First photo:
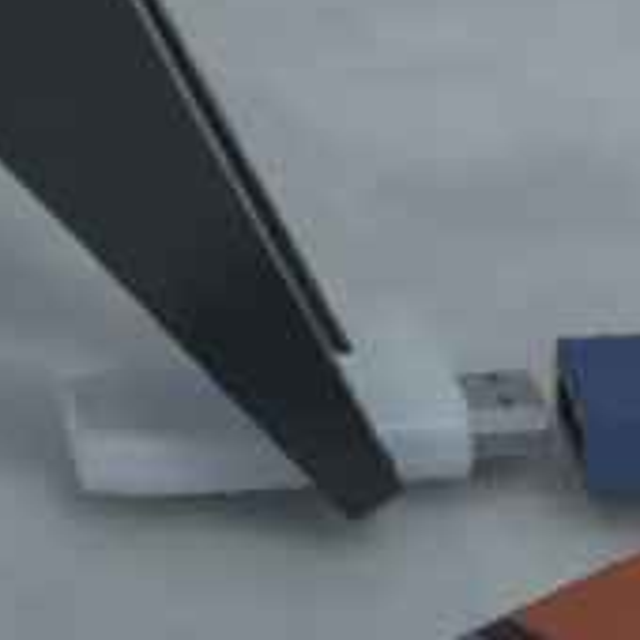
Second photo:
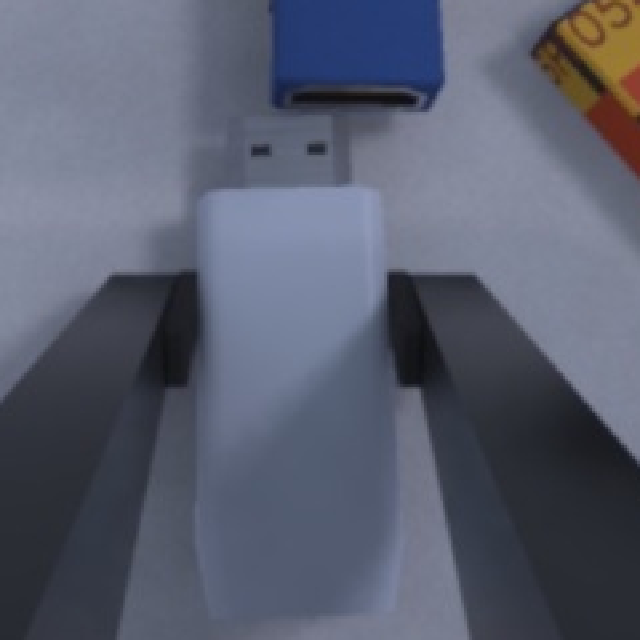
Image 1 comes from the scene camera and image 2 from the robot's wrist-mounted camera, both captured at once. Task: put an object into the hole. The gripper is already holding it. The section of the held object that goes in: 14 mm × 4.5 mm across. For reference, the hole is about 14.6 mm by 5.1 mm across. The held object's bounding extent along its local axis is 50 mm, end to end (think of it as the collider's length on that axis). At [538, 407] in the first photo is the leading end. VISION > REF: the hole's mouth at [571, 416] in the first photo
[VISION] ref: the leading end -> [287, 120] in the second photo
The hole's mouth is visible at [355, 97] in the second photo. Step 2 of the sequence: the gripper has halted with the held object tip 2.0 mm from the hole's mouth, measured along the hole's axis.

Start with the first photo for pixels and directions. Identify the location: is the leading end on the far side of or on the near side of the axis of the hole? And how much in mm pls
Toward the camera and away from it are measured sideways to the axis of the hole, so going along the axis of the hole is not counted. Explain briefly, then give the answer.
The first photo: leading end at [538, 407], hole at [571, 416]
The second photo: leading end at [287, 120], hole at [355, 97]
Let g be the gap along the axis, d the offset away from the first photo's camera, and s the offset downward in the first photo
s ≈ -1.1 mm
In the first photo it looks 3.3 mm out along the axis: 0.99 g + 0.17 d = 3.3
In the second photo it looks -7.9 mm across the axis (right is positive): -0.94 d + 0.34 s = -7.9
Solving: g = 2.0 mm, d = 8.0 mm
So: far side, 8.0 mm
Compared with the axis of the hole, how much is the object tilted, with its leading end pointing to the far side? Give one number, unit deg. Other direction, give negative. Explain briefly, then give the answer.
If it were straight, the object would be seen about 81° from end-on
It's seen about 79° from end-on
Its rear end leans 81 - 79 = 2° to the near side, so its leading end points to the far side
So: 2
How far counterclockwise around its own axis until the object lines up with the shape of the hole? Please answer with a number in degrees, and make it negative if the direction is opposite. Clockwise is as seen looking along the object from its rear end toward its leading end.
-4
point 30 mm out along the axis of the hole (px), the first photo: [286, 429]
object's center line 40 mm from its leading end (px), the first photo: [165, 429]
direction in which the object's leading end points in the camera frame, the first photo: [1.00, -0.05, 0.07]
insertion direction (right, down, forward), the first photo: [1.00, -0.04, 0.05]
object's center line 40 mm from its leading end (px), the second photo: [298, 500]
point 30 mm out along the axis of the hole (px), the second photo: [363, 372]
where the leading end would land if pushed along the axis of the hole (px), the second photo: [287, 103]
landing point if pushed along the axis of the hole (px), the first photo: [557, 406]
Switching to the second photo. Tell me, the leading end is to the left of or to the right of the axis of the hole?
left
